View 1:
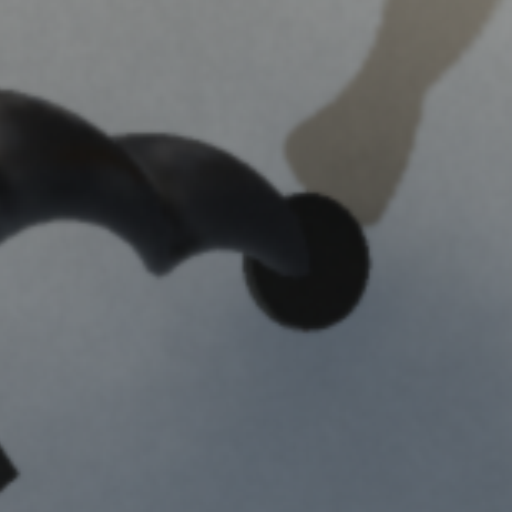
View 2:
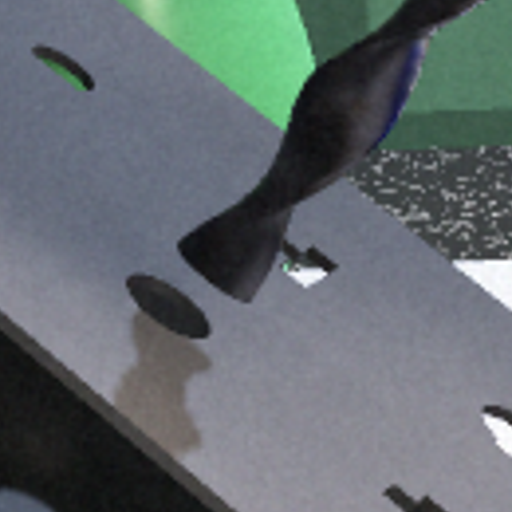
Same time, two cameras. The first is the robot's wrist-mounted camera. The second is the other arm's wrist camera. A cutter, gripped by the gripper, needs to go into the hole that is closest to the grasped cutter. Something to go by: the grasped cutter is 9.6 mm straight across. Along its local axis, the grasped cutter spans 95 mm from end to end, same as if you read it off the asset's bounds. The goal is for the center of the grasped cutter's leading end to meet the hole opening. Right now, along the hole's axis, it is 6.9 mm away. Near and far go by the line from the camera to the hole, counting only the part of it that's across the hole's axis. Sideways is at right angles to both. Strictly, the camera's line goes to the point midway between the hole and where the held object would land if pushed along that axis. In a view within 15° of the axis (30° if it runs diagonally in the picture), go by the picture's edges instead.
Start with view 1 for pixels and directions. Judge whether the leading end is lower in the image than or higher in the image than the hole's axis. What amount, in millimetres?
Higher, 3 mm
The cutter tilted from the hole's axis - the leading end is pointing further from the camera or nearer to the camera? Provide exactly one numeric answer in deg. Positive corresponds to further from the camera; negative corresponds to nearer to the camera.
3.0
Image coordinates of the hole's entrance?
(305, 261)
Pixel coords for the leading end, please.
(265, 227)
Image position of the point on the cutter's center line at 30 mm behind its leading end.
(80, 187)
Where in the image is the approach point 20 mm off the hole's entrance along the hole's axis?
(183, 276)
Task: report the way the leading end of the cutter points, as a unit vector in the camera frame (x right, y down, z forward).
[0.30, 0.12, 0.95]
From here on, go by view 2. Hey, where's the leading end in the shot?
(213, 273)
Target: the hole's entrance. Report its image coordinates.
(168, 306)
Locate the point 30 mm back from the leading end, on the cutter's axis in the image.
(380, 64)
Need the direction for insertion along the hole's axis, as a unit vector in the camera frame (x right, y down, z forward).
[-0.48, 0.79, 0.37]
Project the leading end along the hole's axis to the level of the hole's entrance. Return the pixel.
(178, 322)
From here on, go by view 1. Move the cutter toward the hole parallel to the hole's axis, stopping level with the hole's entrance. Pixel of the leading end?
(305, 223)
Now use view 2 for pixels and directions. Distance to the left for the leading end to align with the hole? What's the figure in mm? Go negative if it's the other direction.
2
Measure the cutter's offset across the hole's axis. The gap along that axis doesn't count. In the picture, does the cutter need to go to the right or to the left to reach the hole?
It needs to go to the left.
